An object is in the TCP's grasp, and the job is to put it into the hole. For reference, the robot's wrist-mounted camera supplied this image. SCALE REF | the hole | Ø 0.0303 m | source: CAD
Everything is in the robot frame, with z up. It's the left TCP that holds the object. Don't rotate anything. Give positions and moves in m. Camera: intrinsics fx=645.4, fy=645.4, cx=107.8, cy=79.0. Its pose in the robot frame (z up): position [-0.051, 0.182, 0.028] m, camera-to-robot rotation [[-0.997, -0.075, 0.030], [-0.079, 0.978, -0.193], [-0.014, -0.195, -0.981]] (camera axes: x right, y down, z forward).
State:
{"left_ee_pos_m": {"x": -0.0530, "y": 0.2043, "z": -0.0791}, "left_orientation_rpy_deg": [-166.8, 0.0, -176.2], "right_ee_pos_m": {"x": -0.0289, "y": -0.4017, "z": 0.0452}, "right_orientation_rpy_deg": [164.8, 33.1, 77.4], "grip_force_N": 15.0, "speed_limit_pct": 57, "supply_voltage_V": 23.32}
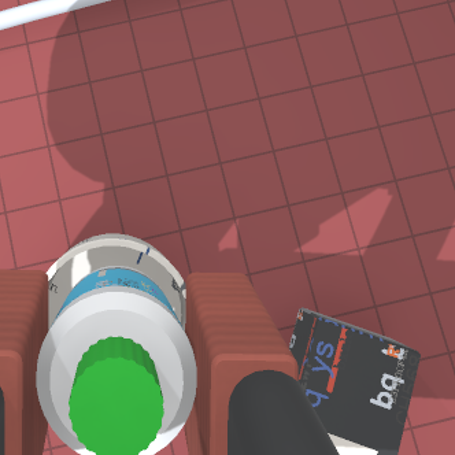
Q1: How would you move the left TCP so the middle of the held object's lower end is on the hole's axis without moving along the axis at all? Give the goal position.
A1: {"x": -0.0522, "y": 0.2053, "z": -0.0791}
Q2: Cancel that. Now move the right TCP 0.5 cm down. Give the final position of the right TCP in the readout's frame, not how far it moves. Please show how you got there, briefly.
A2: Now at {"x": -0.0289, "y": -0.4017, "z": 0.0452}
Move by {"x": 0.0000, "y": 0.0000, "z": -0.0050}
x: -0.0289 + 0.0000 = -0.0289
y: -0.4017 + 0.0000 = -0.4017
z: 0.0452 - 0.0050 = 0.0402
Answer: {"x": -0.0289, "y": -0.4017, "z": 0.0402}
